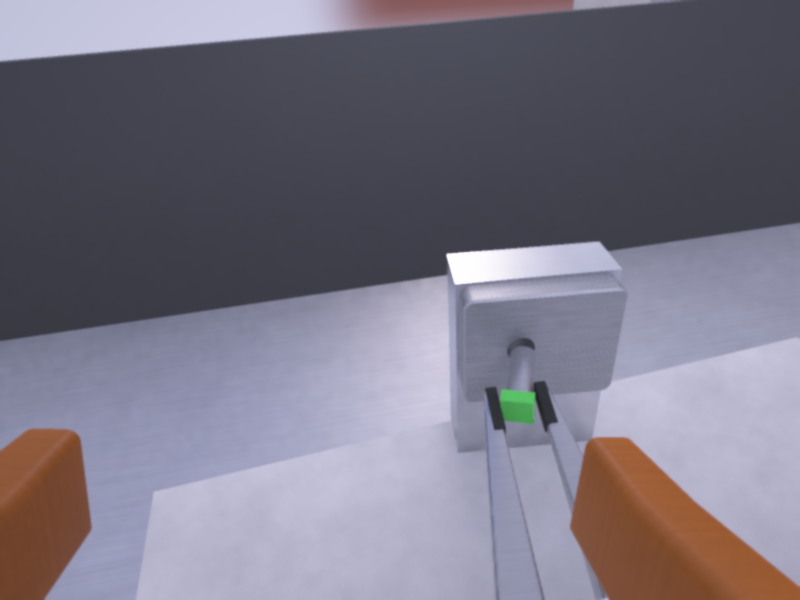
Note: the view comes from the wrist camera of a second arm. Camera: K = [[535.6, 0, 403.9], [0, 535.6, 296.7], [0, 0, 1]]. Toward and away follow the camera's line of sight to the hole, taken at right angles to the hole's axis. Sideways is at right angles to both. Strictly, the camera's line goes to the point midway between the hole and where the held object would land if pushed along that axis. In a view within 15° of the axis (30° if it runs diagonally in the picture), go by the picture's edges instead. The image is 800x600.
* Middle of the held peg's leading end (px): (523, 355)
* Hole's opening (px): (520, 349)
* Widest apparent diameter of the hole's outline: 29 px
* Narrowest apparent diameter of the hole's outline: 22 px
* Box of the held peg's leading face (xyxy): [510, 346, 536, 364]
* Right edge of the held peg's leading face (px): (536, 354)
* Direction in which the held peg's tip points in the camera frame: [0.25, -0.62, 0.75]
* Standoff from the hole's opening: 6.4 mm
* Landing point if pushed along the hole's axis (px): (520, 349)
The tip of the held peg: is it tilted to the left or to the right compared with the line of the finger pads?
Right
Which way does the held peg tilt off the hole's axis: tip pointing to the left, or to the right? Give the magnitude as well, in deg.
Right, 19.5°
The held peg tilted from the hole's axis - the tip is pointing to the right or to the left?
Right
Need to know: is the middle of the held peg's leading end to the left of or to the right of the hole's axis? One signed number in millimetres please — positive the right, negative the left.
0.1
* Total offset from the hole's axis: 0.2 mm
